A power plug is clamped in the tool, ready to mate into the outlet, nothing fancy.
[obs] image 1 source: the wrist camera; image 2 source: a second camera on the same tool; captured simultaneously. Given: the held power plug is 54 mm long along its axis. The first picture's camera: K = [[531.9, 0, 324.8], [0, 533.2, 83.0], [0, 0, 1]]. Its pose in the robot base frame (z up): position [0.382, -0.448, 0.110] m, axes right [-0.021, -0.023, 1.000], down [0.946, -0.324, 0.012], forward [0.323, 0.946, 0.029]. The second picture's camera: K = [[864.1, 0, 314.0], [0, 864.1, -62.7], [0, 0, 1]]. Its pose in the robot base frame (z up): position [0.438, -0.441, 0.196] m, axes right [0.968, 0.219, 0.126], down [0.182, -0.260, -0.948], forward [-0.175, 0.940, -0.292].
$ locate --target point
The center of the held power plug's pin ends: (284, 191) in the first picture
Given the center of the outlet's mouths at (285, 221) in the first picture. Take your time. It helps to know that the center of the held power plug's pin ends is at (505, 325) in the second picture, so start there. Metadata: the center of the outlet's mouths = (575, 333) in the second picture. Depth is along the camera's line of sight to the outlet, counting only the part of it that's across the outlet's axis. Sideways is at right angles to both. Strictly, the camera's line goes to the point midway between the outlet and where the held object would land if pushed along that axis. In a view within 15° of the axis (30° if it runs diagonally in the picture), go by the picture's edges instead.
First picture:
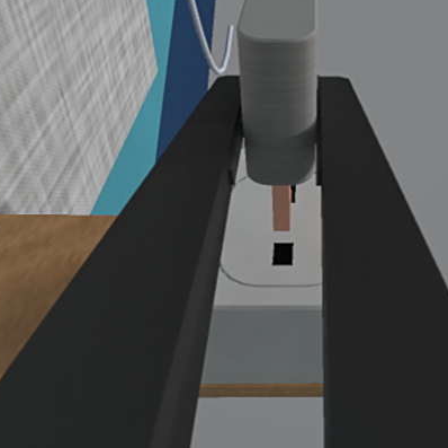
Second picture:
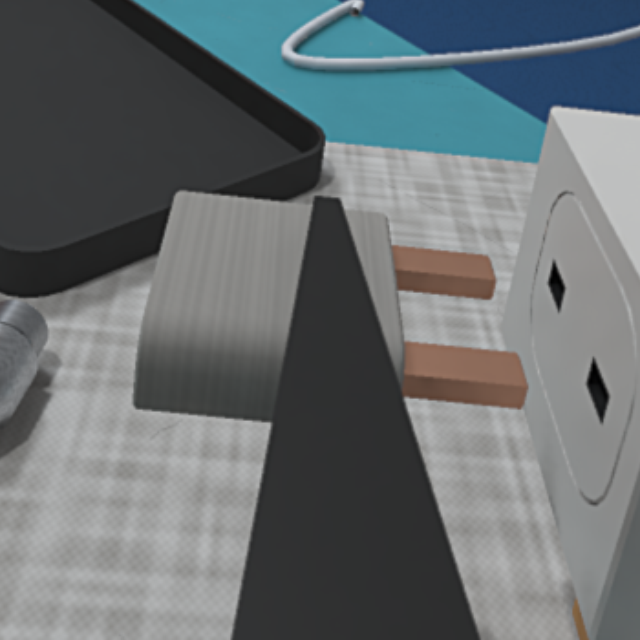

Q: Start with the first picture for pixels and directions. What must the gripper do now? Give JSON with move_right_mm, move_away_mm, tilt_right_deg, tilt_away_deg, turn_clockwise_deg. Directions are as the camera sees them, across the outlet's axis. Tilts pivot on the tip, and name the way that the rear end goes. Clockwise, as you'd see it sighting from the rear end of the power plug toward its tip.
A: {"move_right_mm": 0.0, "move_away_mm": -0.3, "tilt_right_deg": 0, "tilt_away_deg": 0, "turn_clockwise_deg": 0}
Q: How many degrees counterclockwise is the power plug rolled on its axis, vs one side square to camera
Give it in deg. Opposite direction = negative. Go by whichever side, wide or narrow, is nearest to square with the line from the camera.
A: -3
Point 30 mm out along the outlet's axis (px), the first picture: (283, 134)
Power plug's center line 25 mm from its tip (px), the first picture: (282, 113)
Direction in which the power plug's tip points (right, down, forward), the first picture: [-0.03, 0.85, 0.52]
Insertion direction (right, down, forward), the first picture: [-0.03, 0.85, 0.52]
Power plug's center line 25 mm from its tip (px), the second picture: (346, 308)
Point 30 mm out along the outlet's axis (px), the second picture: (384, 313)
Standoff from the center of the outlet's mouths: 1.09 cm
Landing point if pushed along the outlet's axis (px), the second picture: (574, 332)
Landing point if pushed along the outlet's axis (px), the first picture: (285, 221)
